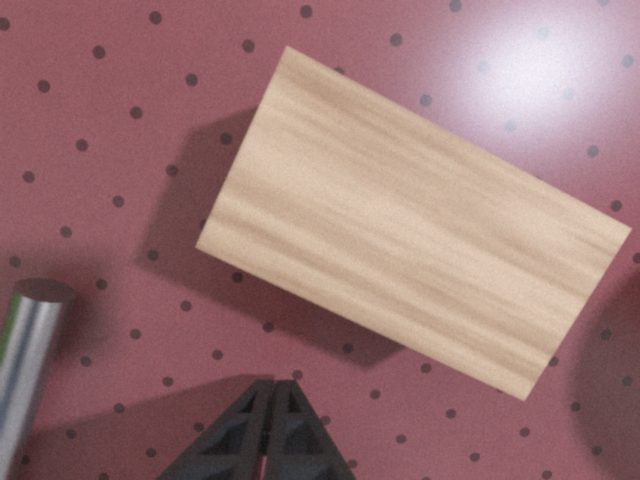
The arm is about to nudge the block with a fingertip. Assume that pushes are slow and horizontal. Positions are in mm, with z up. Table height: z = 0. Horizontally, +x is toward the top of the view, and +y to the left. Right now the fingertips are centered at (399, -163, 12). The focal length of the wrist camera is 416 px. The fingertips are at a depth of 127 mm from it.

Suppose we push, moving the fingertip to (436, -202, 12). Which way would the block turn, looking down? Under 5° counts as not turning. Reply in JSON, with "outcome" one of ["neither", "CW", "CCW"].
{"outcome": "CCW"}
